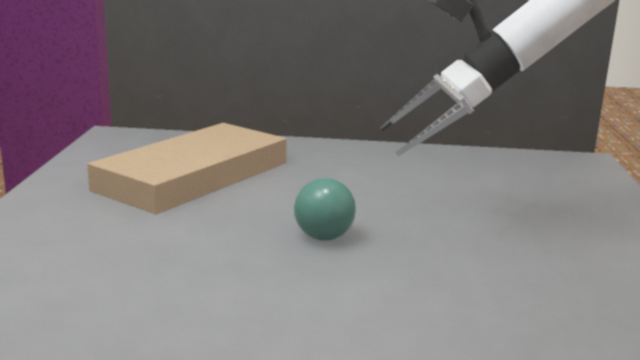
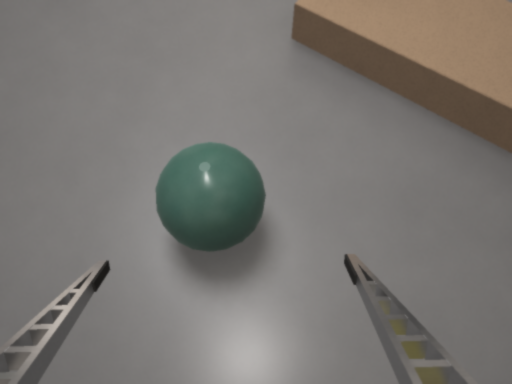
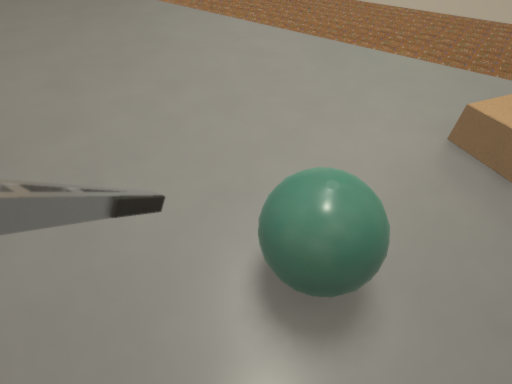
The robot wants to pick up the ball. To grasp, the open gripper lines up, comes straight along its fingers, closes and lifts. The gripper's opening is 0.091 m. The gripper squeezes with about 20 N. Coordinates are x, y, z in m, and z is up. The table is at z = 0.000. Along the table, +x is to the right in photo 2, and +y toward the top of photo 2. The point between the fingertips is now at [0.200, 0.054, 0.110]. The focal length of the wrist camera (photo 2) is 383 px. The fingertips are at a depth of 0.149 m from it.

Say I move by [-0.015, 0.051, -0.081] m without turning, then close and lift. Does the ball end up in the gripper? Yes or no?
No
